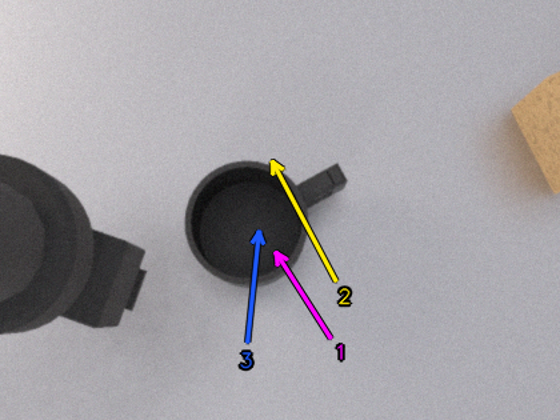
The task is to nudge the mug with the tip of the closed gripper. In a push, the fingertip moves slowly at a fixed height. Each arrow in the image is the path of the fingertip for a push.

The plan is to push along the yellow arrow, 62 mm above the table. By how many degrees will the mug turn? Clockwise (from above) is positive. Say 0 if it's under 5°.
-47
